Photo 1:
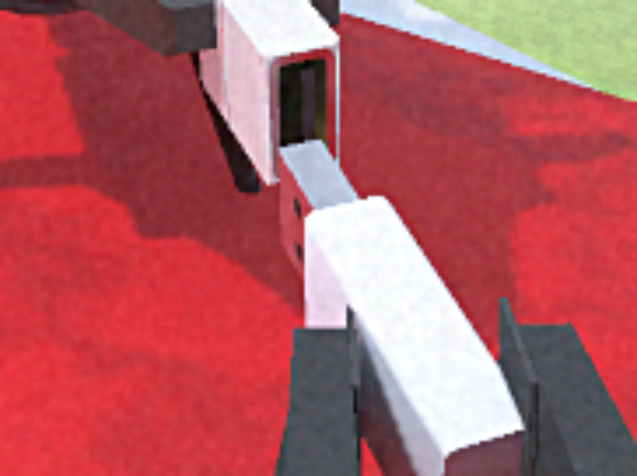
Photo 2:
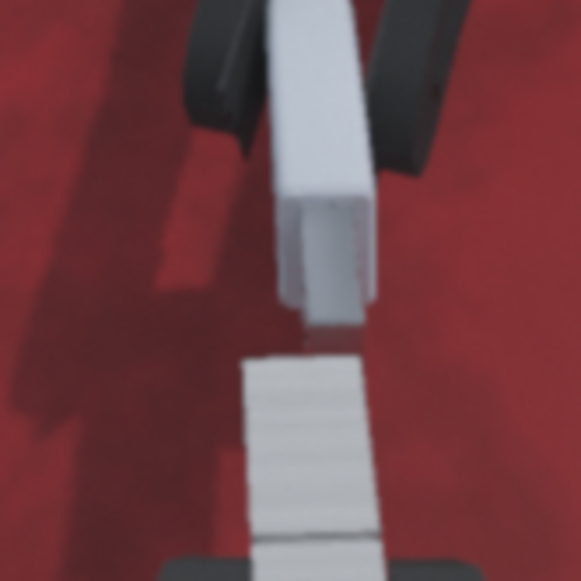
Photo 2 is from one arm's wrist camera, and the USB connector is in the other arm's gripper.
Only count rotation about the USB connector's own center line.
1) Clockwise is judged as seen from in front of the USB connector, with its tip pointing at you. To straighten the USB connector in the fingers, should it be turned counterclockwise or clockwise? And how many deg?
clockwise, 0.2°
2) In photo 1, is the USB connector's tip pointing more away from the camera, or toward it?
away
